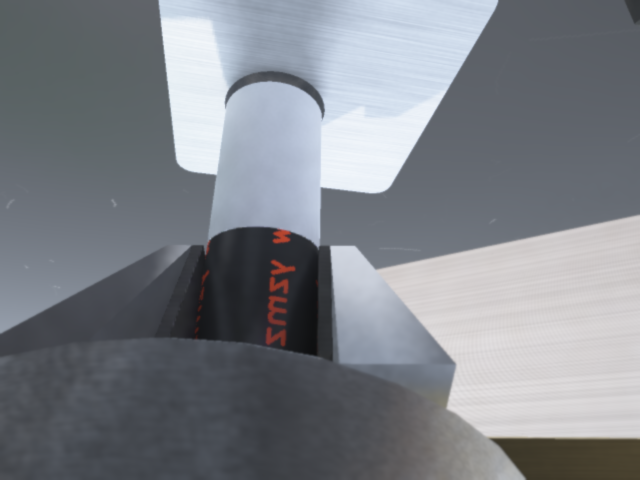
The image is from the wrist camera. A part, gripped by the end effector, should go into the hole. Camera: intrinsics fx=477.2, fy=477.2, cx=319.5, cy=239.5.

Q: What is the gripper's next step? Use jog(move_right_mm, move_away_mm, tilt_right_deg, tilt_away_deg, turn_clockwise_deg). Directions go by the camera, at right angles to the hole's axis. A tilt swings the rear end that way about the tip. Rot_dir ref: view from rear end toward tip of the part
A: jog(0.1, -0.3, 0, 0, 0)
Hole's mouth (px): [275, 109]
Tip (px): [274, 116]
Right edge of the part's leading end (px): [321, 120]
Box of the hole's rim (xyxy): [224, 71, 324, 141]
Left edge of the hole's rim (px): [224, 104]
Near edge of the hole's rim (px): [277, 71]
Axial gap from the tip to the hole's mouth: 2 mm
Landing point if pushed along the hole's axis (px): [274, 110]
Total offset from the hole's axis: 0 mm
